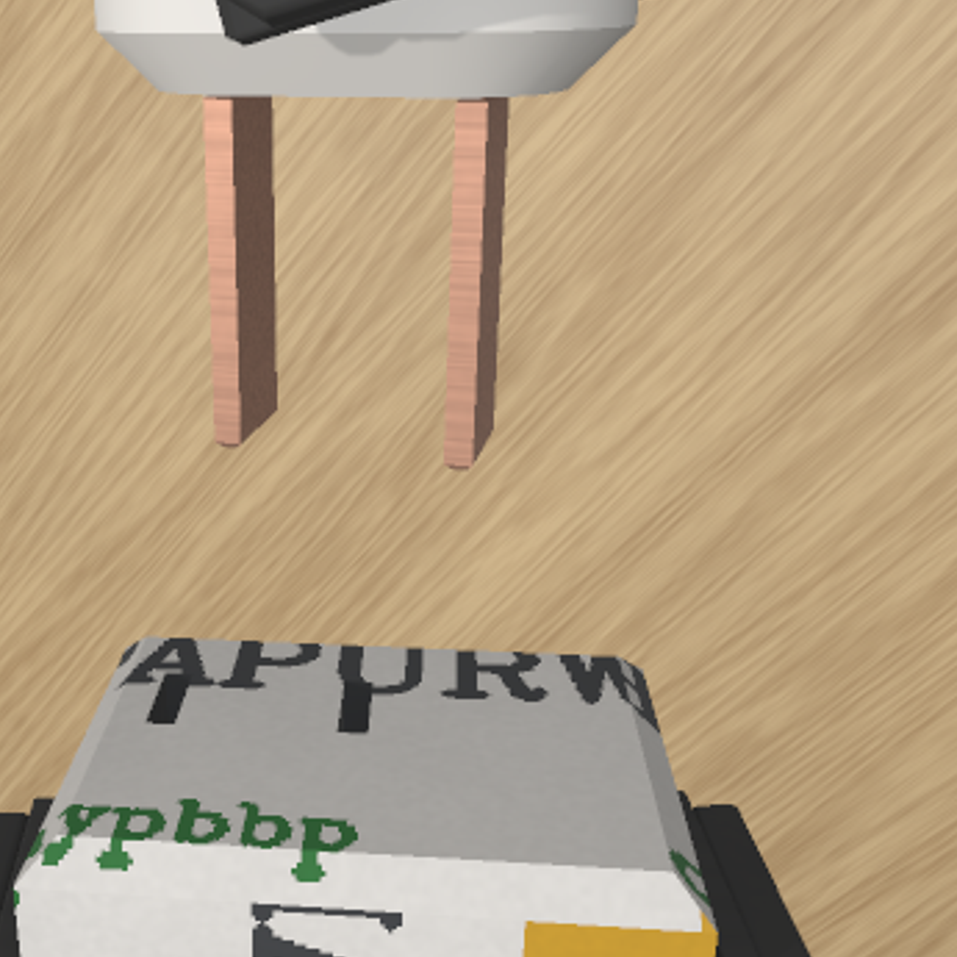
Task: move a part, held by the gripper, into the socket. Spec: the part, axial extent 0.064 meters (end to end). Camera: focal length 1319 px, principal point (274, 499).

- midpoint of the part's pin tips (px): (355, 442)
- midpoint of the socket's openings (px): (262, 701)
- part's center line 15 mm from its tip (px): (357, 164)
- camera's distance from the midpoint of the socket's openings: 9.0 cm
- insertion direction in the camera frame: [0.02, 0.93, 0.37]
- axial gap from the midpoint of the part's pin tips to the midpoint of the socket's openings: 21.6 mm
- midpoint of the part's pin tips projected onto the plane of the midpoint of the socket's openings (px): (353, 775)
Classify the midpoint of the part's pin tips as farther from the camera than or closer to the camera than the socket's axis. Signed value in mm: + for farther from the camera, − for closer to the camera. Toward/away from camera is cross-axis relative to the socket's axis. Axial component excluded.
-8.9
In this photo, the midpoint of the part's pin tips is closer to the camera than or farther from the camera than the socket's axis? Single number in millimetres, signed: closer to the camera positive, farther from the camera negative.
8.9
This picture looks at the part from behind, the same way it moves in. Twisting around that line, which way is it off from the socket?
Clockwise.
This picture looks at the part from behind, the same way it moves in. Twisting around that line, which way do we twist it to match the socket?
Counterclockwise.
